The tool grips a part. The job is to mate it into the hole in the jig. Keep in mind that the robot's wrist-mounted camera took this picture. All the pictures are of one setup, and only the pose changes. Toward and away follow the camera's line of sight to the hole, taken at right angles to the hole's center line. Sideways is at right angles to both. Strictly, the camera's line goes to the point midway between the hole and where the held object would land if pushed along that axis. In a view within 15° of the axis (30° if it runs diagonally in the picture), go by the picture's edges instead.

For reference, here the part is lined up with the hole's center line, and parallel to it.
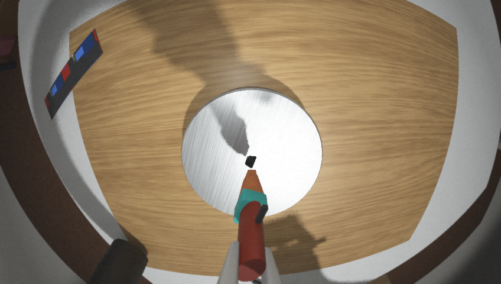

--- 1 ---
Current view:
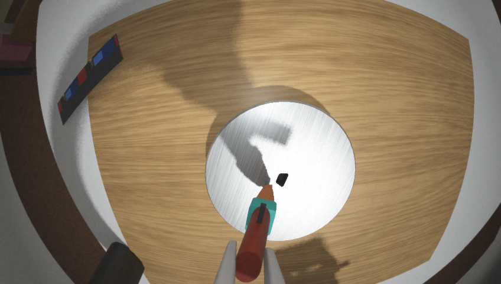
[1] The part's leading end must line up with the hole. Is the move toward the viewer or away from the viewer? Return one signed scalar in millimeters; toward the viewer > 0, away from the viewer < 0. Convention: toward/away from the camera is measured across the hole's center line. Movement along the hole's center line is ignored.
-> 4.2
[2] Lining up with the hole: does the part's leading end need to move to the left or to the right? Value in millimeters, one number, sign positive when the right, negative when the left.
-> 10.9
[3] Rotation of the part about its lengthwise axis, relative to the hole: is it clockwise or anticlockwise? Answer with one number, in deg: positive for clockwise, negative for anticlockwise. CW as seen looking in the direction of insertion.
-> -10.0
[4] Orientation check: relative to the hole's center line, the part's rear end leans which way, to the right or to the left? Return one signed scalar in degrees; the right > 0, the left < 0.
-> -6.5
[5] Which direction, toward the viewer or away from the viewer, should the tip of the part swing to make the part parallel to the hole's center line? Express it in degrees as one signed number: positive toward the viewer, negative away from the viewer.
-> 4.2
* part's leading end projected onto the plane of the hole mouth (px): (267, 186)
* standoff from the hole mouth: 4.9 mm

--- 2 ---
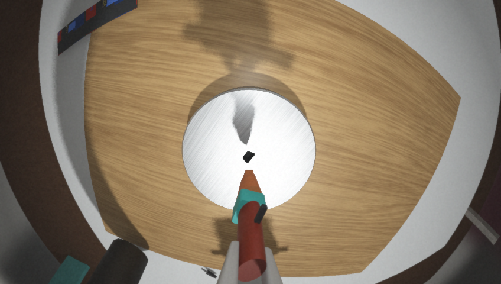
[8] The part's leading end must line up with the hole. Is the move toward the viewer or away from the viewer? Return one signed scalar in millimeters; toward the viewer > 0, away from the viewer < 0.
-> -0.1
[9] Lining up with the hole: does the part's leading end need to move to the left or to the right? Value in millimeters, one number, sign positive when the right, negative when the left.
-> 0.0
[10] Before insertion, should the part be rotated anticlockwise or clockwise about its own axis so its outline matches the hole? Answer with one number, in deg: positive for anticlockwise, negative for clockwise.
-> -18.3
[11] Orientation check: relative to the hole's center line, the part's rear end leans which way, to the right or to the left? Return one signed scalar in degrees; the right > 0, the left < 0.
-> 1.5
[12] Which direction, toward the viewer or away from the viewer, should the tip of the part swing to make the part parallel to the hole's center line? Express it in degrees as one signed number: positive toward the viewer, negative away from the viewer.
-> 0.2
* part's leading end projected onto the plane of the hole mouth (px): (248, 156)
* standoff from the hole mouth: 29.0 mm

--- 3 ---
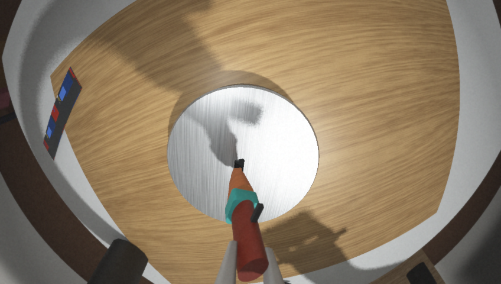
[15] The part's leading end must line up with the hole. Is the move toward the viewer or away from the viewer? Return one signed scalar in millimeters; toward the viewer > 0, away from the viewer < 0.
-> 1.1
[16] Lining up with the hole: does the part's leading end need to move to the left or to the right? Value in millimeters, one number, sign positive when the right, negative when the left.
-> 1.5
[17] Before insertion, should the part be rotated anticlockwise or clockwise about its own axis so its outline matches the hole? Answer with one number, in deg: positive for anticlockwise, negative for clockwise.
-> 12.3
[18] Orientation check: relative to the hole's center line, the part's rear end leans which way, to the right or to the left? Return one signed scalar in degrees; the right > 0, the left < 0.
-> 8.5
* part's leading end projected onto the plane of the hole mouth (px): (236, 166)
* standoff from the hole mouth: 9.3 mm

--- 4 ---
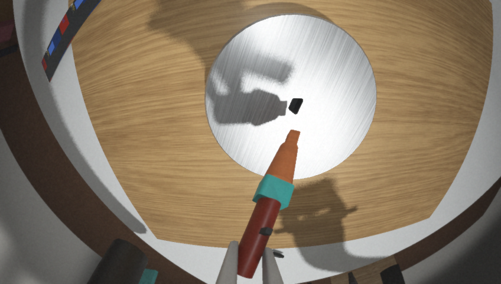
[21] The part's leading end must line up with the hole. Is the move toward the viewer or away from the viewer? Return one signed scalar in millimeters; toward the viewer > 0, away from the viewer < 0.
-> 7.7
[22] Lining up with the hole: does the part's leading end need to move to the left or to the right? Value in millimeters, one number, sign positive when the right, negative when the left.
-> 7.4
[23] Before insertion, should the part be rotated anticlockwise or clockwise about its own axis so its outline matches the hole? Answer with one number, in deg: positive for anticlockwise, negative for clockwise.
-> -1.9
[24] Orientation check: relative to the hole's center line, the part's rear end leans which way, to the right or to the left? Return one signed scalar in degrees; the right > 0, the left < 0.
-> -28.6
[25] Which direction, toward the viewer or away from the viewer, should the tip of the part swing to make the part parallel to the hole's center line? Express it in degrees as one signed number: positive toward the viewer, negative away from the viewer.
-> -15.0
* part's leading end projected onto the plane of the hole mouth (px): (288, 120)
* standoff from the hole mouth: 18.7 mm

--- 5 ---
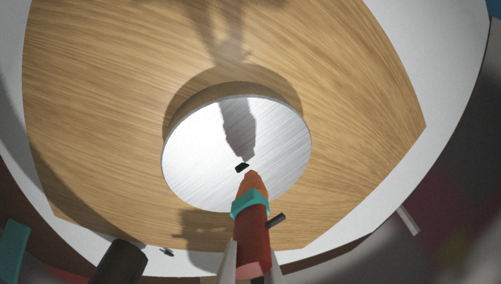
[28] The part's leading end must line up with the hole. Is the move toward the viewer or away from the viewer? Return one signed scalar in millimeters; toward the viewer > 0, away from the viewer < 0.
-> -1.8
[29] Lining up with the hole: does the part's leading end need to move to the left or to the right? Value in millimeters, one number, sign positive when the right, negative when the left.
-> -4.6
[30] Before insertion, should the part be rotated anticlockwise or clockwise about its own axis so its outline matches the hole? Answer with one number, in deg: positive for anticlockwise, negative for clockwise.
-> -3.1
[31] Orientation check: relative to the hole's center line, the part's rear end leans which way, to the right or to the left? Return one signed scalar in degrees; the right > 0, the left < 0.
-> -9.5
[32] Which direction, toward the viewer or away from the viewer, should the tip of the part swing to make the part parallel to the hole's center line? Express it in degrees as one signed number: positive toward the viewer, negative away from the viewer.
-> 19.4
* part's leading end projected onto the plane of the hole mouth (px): (246, 163)
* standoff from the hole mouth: 10.6 mm
